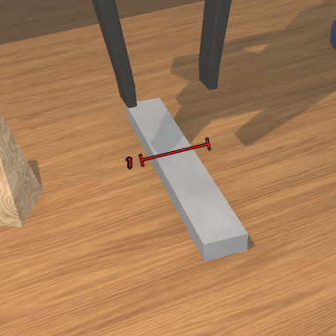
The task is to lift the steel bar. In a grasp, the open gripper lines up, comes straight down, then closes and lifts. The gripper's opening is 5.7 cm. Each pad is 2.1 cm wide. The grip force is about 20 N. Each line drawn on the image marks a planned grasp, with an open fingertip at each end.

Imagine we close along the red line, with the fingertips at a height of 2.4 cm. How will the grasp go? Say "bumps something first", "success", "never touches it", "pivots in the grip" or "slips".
never touches it
